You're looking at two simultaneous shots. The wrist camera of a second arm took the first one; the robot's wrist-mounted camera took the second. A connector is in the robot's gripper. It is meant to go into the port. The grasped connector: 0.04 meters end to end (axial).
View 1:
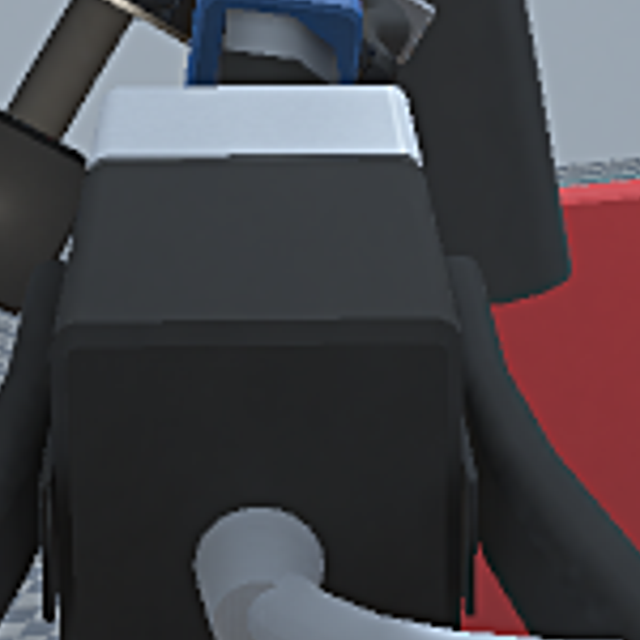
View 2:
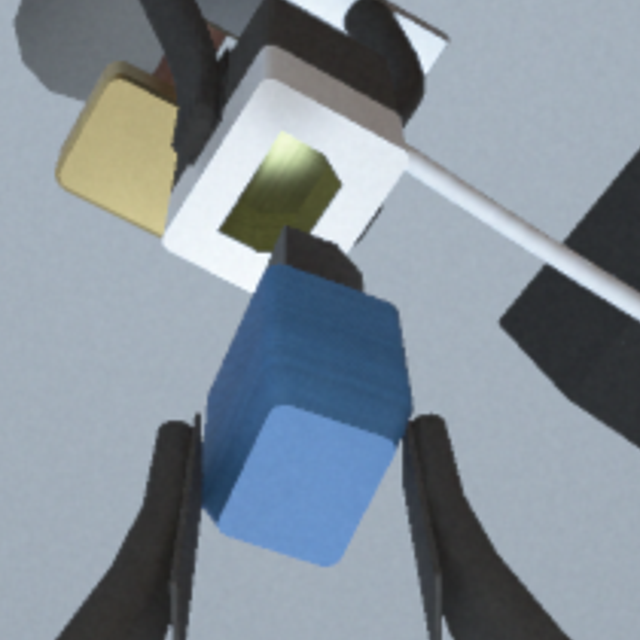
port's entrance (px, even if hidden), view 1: [255, 267]
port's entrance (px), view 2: [284, 200]
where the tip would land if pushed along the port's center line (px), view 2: [297, 201]
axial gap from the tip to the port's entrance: 29 mm
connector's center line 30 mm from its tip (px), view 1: [267, 48]
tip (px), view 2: [300, 298]

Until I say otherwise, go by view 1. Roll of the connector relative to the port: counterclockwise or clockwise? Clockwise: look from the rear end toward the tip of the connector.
counterclockwise

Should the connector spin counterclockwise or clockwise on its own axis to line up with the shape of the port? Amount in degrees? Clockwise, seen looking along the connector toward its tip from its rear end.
clockwise, 9 deg
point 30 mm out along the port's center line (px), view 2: [285, 300]
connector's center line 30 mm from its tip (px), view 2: [304, 433]
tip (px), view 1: [271, 146]

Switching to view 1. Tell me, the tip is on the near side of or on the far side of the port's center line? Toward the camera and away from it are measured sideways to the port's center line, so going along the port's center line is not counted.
far side

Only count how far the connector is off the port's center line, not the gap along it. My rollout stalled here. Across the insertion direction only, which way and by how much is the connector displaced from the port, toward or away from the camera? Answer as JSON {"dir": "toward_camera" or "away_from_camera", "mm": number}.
{"dir": "away_from_camera", "mm": 1}
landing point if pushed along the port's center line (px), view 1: [276, 277]
